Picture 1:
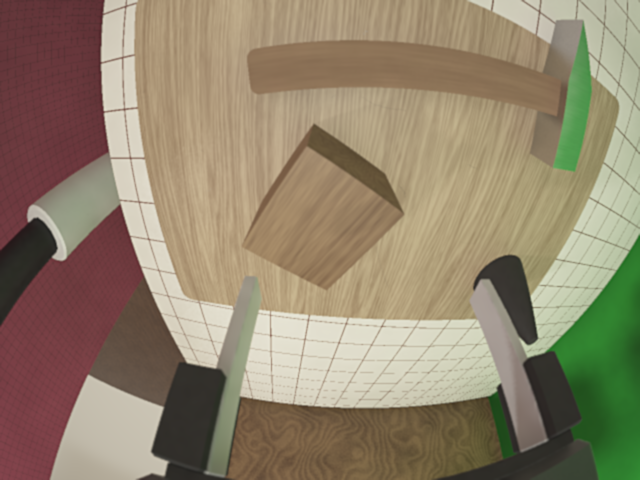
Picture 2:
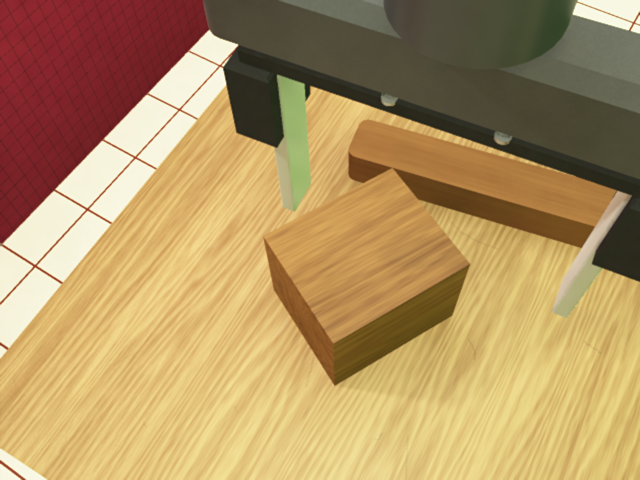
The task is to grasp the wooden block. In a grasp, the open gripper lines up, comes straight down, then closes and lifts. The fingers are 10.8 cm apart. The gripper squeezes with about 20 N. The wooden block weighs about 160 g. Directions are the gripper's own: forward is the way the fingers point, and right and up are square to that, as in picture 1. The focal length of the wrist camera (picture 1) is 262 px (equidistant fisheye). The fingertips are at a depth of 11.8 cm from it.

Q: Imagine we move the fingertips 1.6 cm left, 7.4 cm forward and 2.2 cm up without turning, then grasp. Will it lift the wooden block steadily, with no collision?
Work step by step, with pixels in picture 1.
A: Open fingertips: (256, 180) and (418, 186)
Their height above the table: 2.2 cm
Way in: clear.
The fingers overlap it by 3.7 cm from their tips.
Width at the pads: 7.9 cm
Once gripped, the pads press on it about 15° from head-on.
Weight: about 160 g
Center of mass: (320, 205), 1.7 cm horizontally from the middle of where it's gripped
The pads can hold that.
Answer: Yes

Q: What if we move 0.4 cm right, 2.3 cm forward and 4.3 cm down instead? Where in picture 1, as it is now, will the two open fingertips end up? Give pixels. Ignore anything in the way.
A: (282, 307) and (442, 308)

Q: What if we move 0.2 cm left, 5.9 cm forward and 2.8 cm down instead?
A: (279, 253) and (428, 258)
